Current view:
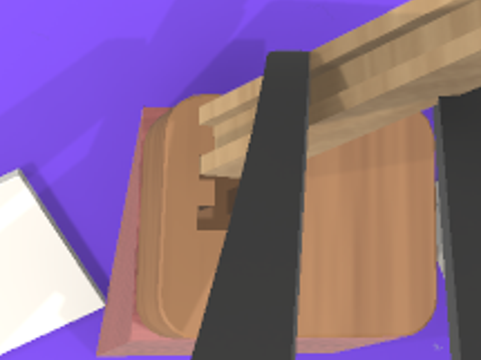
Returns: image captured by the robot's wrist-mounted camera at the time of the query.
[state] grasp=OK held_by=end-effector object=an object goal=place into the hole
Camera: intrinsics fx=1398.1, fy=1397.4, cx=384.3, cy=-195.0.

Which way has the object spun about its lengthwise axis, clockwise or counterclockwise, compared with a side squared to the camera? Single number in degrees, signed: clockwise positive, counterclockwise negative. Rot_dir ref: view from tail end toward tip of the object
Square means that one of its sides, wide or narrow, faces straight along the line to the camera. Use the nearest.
25.5
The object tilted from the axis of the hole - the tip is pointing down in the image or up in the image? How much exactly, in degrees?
8.7° down
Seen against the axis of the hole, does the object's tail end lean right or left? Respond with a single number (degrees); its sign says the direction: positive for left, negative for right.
-19.5
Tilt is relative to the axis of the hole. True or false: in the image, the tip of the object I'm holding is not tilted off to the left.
False
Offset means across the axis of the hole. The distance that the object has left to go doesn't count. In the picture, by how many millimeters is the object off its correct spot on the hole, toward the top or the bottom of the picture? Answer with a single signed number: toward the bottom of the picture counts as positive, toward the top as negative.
-6.2 mm
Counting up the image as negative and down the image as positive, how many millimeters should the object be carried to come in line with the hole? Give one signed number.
+6.2 mm
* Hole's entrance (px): (233, 193)
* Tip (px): (227, 143)
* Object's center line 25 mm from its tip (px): (331, 96)
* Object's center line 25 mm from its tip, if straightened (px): (272, 121)
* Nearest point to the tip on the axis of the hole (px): (244, 188)
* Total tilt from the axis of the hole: 21.5°
